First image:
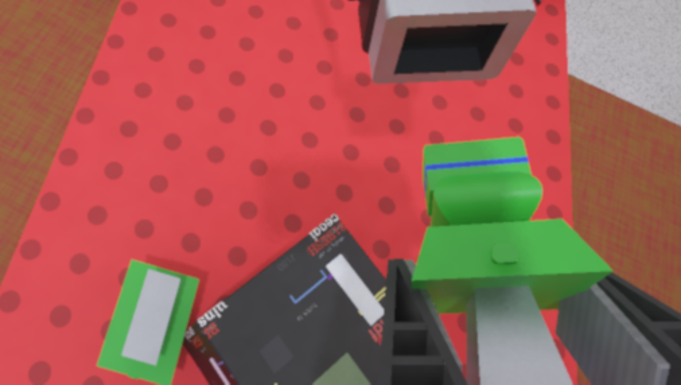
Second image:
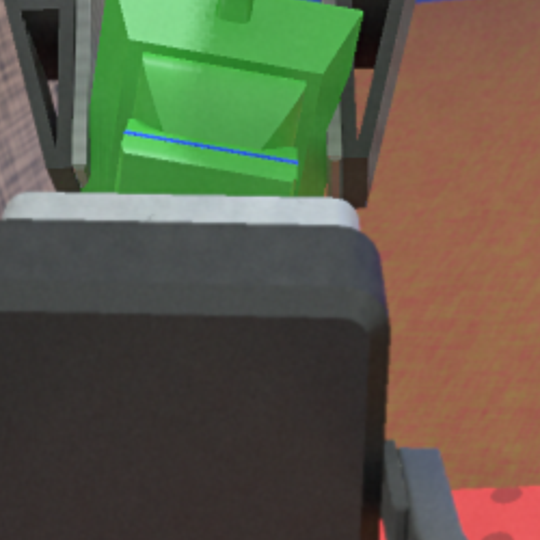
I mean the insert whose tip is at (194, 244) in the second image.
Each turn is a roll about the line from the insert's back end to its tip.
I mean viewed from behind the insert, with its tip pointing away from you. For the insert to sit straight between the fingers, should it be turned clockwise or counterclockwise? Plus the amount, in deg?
Clockwise, 13°
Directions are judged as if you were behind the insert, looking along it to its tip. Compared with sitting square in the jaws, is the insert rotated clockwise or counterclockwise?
Counterclockwise
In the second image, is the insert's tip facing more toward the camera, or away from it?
Toward
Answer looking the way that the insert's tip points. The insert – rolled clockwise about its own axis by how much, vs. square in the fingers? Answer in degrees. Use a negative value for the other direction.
-13
